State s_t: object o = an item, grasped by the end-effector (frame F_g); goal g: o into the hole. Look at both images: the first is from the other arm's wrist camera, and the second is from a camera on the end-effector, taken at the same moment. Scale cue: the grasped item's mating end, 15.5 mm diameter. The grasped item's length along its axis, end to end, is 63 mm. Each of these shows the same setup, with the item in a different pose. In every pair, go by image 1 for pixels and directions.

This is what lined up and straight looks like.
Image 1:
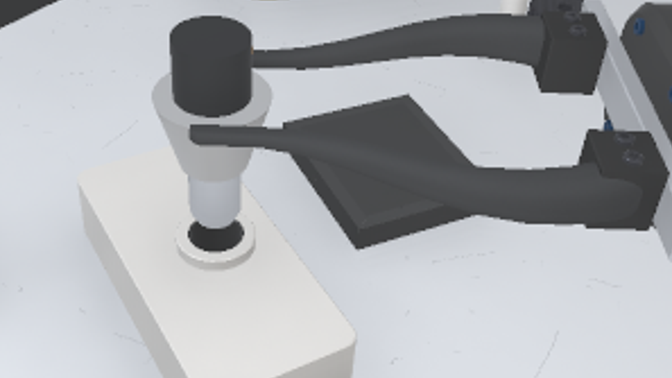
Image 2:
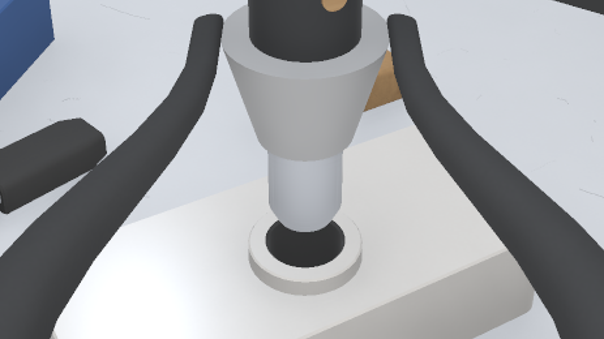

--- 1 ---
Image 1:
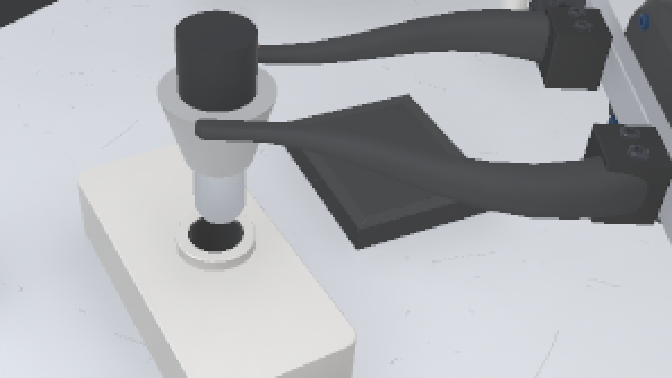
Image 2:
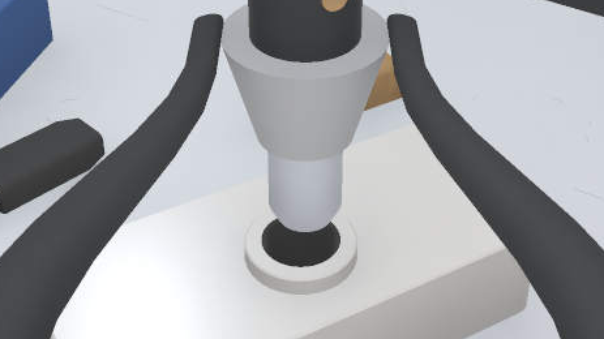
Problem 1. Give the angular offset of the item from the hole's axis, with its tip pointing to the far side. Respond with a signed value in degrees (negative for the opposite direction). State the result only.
0
